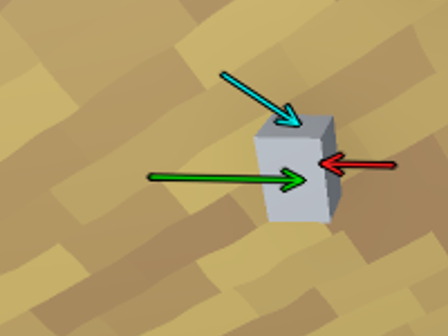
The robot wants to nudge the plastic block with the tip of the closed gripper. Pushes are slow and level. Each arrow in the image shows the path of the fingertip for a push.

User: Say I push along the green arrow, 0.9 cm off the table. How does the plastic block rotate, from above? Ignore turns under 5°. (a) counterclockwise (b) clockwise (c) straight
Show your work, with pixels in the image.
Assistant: The push goes from (150, 177) to (301, 180).
In the image, it goes mostly right.
The center of mass is at (301, 168). Projected to the push's height, it's at (303, 164).
The push's line passes below the center of mass.
Pushing right, below the center of mass, turns it counterclockwise.
Answer: a
